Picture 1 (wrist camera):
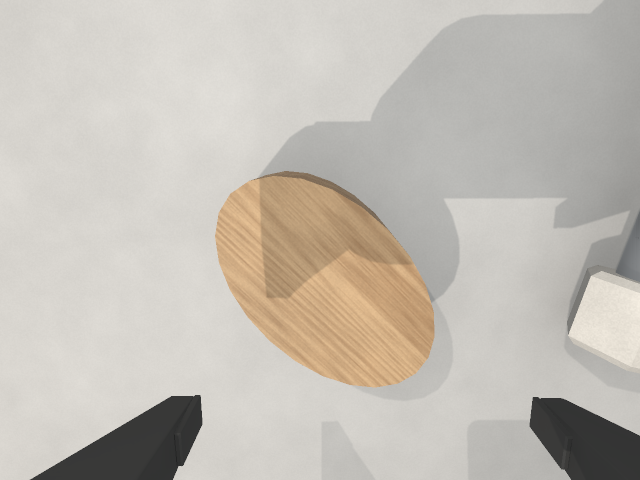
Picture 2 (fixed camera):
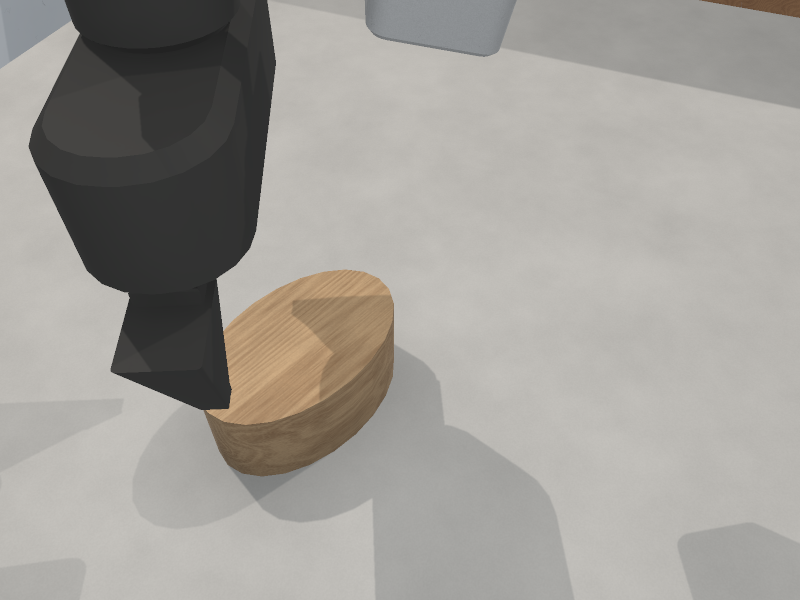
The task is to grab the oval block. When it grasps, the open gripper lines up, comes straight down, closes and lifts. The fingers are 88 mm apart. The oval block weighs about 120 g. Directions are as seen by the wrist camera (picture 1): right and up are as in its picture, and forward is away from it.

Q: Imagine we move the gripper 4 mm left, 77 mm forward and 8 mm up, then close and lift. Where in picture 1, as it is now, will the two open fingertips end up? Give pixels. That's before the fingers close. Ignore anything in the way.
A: (241, 323) and (434, 323)

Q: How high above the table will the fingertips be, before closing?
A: 11 mm

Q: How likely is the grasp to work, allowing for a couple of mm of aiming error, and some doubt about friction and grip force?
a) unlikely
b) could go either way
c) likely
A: a
